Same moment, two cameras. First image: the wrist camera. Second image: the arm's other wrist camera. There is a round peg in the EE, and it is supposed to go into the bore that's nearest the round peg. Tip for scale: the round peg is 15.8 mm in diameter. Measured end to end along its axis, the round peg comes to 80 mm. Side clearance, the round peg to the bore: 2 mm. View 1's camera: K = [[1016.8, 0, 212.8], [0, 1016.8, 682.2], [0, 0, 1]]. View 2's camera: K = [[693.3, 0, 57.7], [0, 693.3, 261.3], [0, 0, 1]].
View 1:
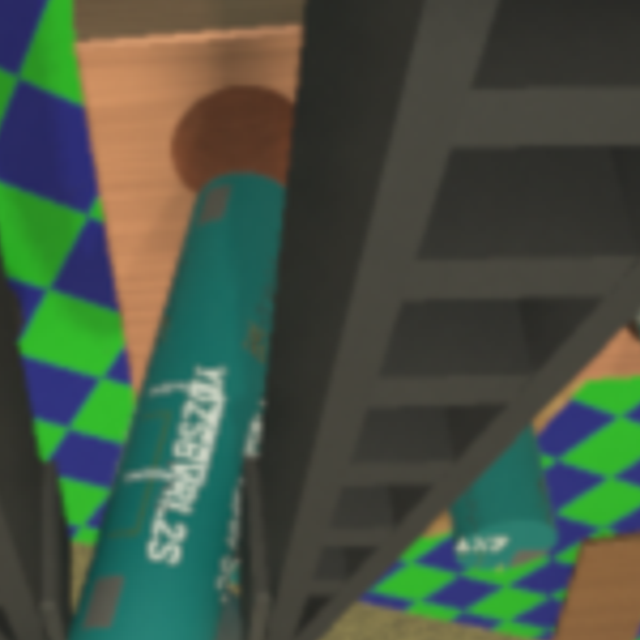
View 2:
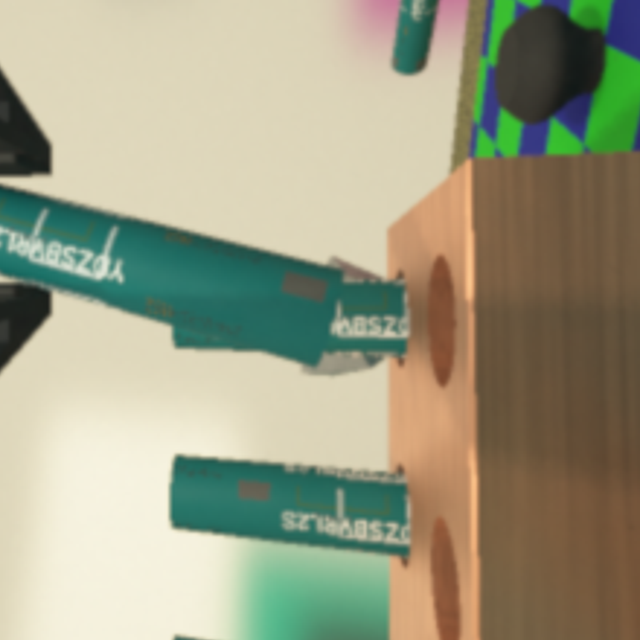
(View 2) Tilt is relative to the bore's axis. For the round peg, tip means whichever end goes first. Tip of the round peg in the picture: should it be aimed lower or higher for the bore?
higher
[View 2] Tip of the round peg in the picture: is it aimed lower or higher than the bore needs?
lower
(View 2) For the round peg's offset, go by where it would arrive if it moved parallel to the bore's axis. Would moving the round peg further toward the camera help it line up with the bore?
No
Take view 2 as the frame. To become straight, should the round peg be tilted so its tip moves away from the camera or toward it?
It should be tilted so its tip moves toward the camera.
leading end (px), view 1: (249, 223)
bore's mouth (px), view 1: (240, 149)
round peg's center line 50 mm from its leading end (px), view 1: (168, 538)
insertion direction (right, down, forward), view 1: [-0.06, -0.93, 0.37]
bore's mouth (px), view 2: (440, 320)
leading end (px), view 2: (329, 318)
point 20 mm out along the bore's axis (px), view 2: (298, 317)
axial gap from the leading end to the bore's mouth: 1.55 cm
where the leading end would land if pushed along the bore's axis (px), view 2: (442, 321)
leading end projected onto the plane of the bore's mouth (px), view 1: (241, 139)
